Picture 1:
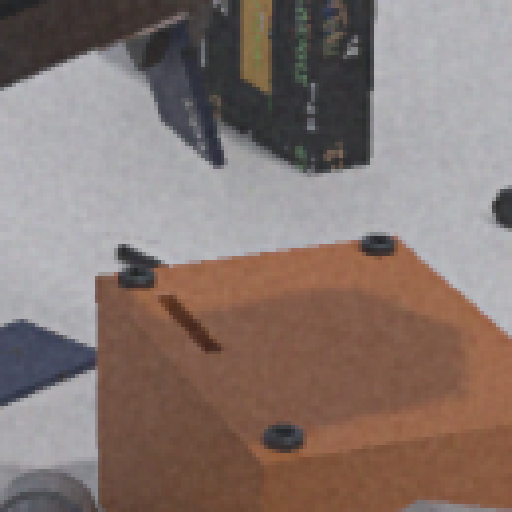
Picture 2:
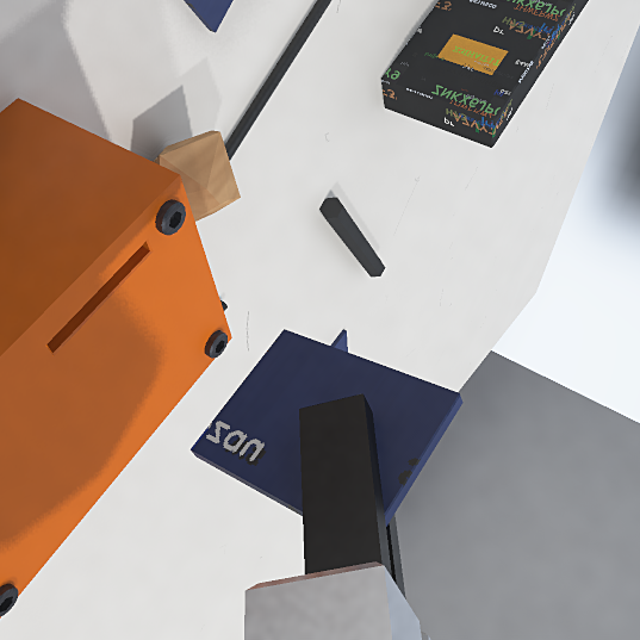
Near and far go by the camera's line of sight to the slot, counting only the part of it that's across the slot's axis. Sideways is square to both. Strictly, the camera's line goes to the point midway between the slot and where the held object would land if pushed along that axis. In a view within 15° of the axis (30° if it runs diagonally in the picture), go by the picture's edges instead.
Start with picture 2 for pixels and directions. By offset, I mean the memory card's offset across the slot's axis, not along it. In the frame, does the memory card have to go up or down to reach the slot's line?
It has to go up in the frame.
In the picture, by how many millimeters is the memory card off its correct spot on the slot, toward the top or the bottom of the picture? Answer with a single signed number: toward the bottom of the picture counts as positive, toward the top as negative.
+1.6 mm
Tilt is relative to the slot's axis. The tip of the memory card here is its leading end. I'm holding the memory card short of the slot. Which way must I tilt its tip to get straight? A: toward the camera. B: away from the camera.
A
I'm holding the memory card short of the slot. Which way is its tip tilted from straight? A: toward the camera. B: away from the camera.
B
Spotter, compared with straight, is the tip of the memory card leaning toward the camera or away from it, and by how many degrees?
Away from the camera, 16.1°
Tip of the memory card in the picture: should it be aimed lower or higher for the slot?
higher
